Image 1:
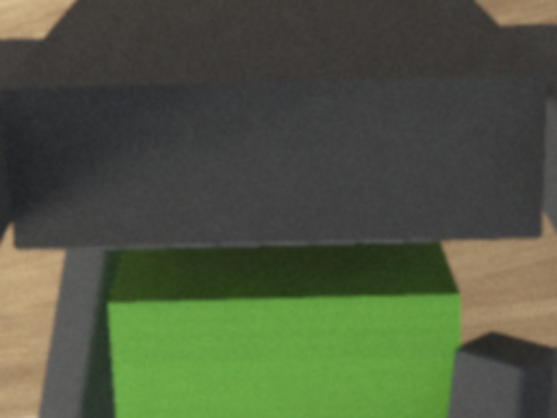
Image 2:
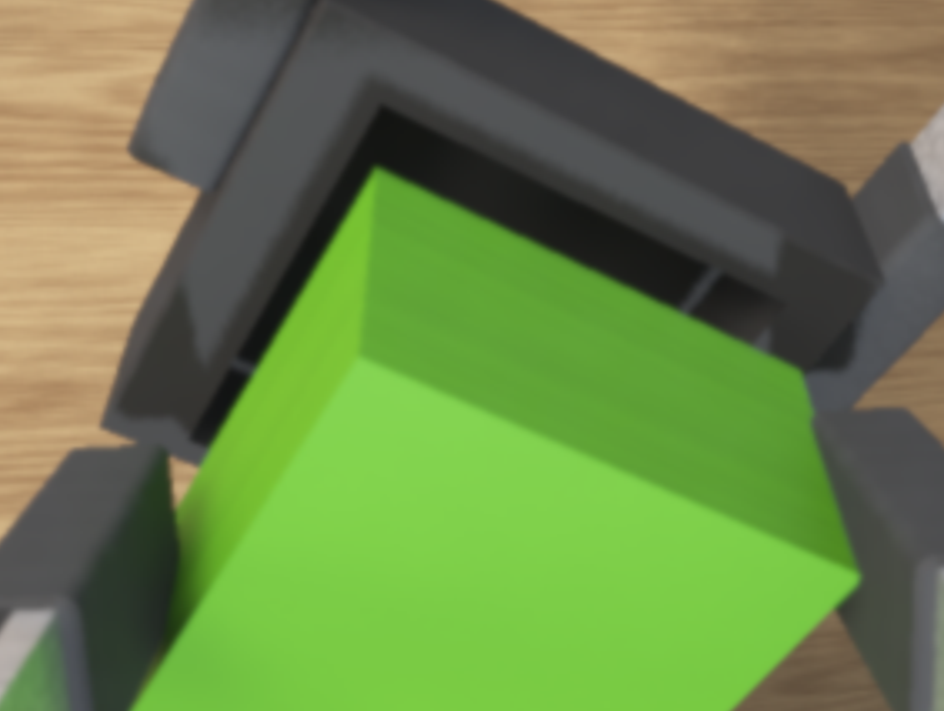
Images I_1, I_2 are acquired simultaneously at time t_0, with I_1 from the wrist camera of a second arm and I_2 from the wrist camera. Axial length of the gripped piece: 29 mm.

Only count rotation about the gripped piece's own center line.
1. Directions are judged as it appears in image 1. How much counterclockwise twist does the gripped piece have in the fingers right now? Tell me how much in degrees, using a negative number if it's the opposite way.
32

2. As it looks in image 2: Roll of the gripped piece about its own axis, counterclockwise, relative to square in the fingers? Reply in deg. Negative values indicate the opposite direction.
-32

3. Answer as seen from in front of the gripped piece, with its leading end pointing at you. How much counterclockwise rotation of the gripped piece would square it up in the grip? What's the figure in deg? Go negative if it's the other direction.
-32

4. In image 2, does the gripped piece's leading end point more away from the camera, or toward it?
Away
